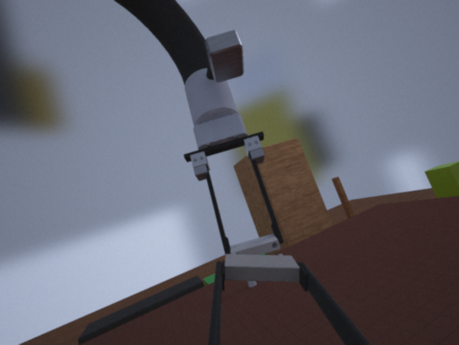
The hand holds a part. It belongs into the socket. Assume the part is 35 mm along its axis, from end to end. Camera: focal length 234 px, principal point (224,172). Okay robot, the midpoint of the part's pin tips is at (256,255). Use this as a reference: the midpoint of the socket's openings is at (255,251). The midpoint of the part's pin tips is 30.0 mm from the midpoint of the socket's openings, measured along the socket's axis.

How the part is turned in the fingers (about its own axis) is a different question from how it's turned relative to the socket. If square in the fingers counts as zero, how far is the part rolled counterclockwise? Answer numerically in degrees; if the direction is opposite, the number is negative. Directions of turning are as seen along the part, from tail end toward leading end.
0
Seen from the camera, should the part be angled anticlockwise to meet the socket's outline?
Yes
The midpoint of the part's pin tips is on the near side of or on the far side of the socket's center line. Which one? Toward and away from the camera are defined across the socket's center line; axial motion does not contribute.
Near side
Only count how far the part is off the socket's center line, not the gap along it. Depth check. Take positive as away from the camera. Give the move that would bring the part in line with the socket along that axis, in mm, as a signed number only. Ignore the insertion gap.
+7.0
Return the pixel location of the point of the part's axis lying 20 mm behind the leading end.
(259,265)
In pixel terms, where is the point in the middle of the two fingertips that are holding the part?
(260,268)
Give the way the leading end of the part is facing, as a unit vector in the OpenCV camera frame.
[0.03, -0.01, 1.00]
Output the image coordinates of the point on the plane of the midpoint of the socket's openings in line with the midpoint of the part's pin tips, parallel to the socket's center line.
(252,244)
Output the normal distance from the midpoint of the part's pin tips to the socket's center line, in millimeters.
7.0
